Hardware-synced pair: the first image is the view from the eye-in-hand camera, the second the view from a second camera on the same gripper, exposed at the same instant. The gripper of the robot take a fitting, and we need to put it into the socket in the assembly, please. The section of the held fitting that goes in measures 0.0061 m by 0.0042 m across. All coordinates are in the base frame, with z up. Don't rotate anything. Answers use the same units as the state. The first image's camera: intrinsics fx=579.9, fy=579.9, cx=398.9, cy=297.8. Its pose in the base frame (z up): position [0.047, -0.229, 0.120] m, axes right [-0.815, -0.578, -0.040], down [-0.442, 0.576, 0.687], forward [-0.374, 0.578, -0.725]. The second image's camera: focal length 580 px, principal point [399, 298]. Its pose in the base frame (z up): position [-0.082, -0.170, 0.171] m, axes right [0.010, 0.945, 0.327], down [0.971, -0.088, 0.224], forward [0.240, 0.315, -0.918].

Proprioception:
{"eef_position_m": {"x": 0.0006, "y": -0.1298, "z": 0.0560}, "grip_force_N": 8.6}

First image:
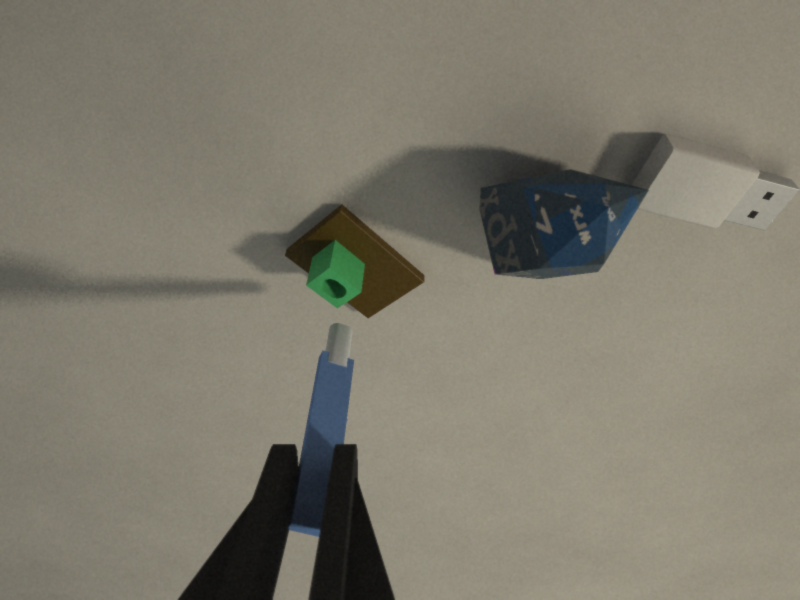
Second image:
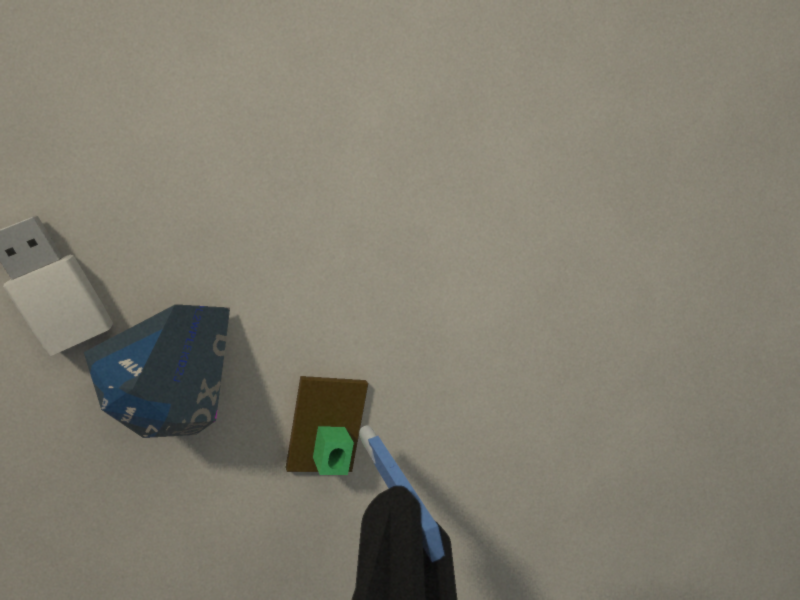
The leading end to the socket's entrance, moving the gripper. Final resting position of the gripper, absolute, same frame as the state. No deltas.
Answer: {"x": 0.0085, "y": -0.1385, "z": 0.0532}

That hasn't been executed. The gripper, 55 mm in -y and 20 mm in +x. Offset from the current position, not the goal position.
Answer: {"x": 0.0200, "y": -0.0550, "z": 0.0000}
